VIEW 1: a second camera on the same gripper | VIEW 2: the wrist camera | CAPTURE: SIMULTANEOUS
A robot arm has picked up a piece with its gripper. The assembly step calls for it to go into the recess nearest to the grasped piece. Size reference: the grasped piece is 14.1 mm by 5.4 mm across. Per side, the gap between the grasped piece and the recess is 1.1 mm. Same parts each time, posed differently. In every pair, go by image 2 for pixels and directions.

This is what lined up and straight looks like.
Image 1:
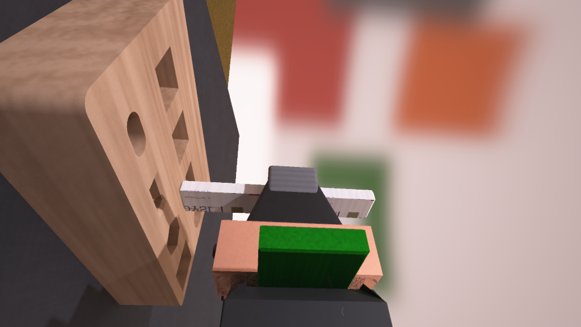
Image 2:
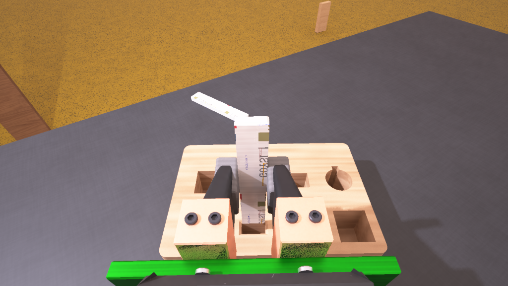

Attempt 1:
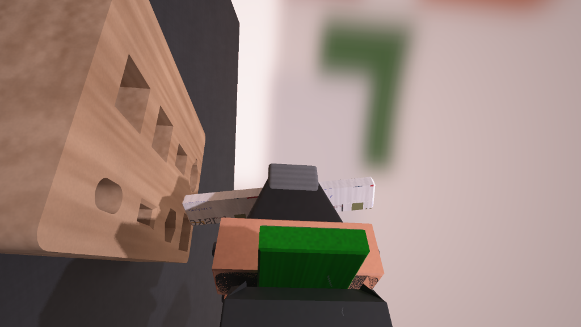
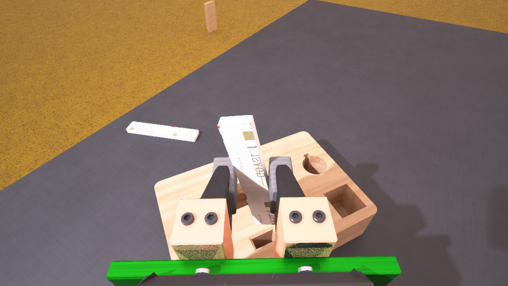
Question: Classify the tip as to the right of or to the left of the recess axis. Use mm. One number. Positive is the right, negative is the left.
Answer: +0.9

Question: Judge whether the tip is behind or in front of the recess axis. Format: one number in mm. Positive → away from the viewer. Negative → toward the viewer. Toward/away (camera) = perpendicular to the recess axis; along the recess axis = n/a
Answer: +3.9

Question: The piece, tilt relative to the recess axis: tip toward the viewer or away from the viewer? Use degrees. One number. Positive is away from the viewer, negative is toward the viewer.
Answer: -1

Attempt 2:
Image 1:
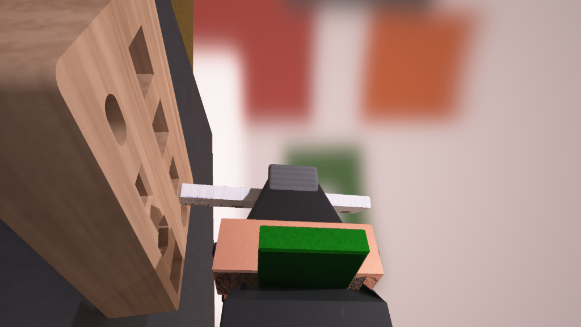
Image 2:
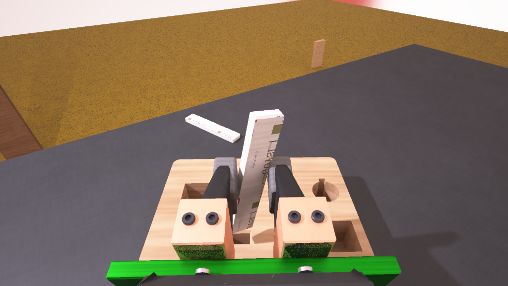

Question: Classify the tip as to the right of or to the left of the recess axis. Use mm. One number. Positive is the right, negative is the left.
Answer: +2.1

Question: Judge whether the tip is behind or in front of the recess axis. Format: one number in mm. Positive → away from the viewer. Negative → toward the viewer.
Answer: -1.4

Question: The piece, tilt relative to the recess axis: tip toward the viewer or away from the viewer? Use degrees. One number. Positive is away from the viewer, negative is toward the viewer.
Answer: +1

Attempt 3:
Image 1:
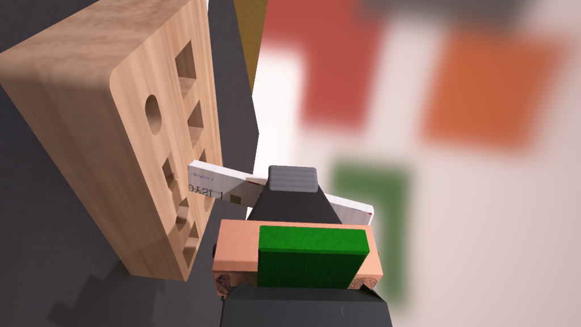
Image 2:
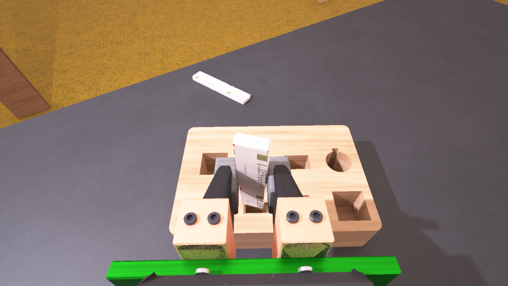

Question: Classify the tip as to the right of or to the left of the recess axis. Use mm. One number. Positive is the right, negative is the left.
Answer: -2.5

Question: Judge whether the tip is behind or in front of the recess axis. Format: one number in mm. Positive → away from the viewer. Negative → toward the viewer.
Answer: -1.6

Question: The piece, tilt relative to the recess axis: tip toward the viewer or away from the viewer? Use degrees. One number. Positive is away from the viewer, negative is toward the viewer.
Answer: +10

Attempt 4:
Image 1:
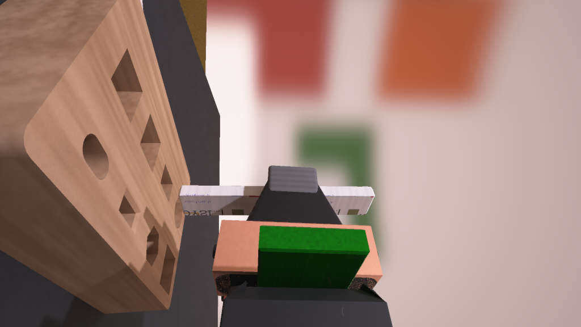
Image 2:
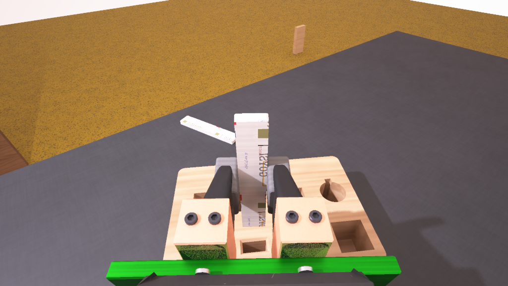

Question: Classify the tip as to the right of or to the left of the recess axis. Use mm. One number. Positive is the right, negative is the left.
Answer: -0.2

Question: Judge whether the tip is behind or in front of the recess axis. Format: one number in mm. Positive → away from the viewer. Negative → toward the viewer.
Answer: +4.6

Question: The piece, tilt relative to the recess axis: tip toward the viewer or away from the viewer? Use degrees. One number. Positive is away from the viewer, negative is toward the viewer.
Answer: +2

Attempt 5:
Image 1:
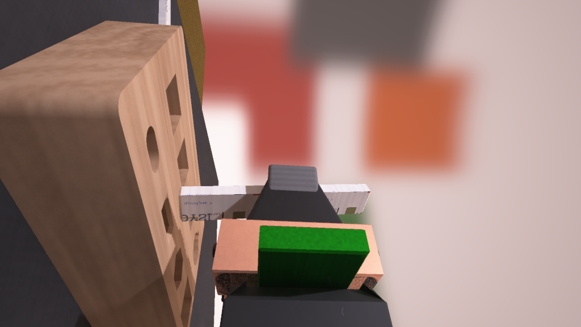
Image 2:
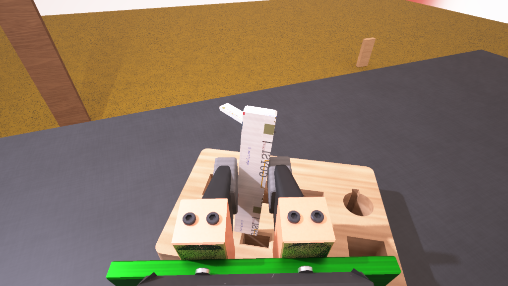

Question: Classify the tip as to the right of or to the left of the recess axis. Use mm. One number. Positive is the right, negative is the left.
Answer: -6.3

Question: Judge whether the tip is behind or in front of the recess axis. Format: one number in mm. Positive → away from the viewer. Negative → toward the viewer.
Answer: +2.5

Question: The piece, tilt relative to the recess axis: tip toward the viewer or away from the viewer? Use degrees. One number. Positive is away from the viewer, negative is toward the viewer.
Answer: -4
